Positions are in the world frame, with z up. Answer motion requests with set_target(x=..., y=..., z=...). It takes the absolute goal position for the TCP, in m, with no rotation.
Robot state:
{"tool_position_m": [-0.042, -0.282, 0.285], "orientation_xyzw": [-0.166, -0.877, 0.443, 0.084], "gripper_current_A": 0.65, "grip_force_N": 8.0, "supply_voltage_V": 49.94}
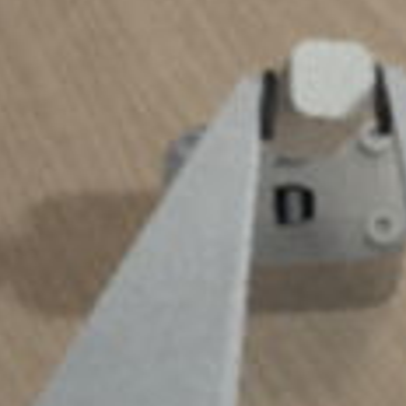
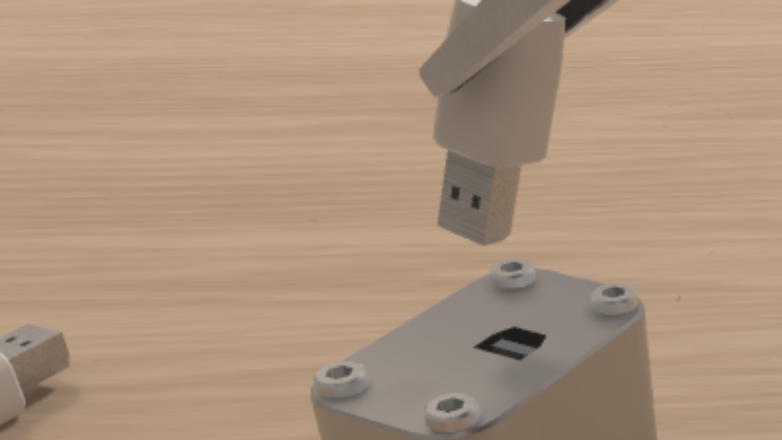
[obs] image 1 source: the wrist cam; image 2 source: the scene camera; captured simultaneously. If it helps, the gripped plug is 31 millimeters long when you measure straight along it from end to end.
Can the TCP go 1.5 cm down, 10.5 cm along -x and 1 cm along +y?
set_target(x=-0.147, y=-0.272, z=0.270)
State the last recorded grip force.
8.0 N
